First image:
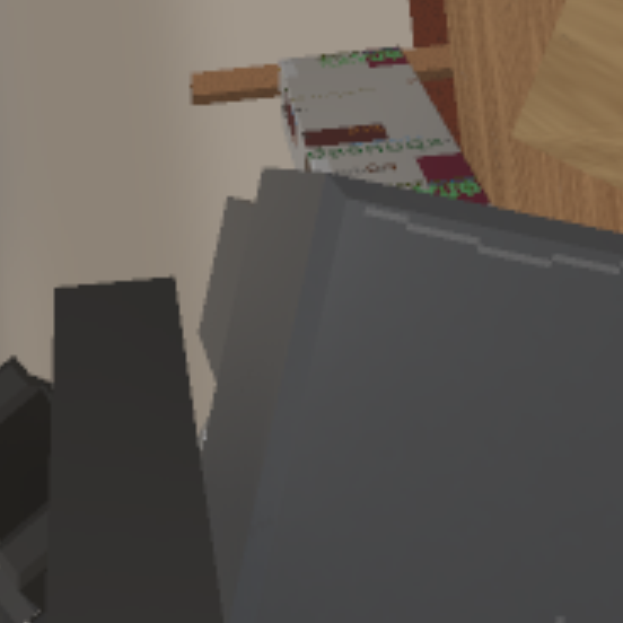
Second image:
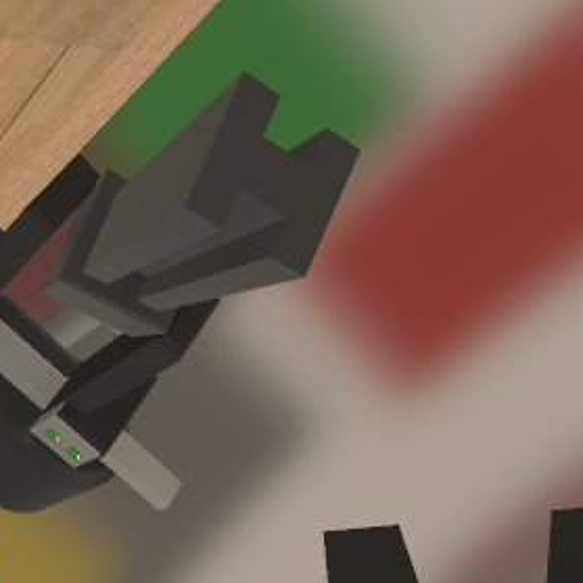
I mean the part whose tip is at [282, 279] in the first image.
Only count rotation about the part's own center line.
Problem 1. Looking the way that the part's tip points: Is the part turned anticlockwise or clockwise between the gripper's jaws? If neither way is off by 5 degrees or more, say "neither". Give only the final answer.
Clockwise
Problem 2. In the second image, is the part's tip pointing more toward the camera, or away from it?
Toward
